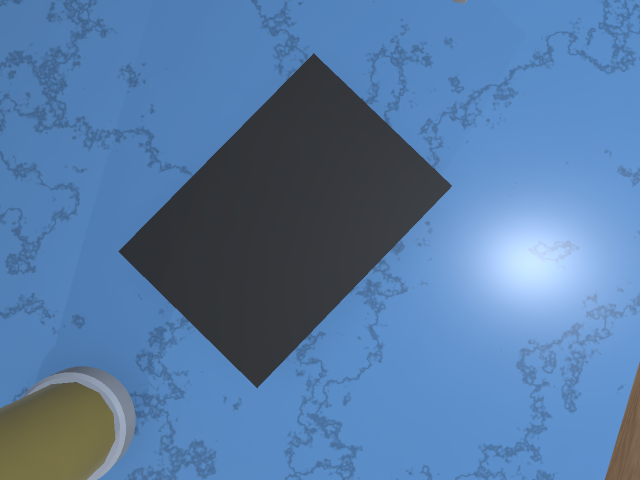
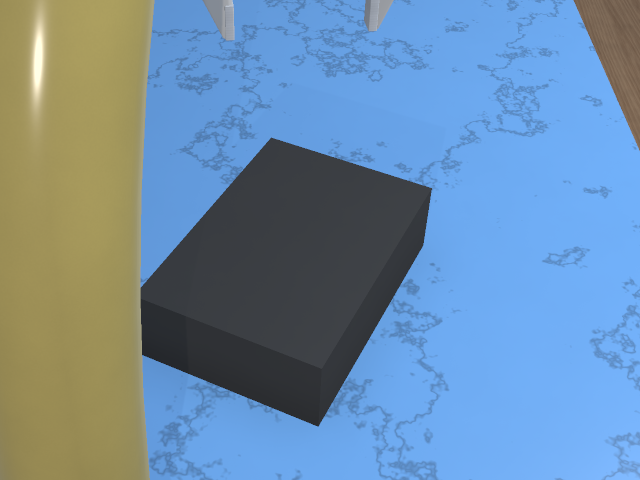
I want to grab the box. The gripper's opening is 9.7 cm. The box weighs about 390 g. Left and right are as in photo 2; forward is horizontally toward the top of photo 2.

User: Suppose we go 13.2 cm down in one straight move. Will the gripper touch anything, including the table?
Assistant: No.
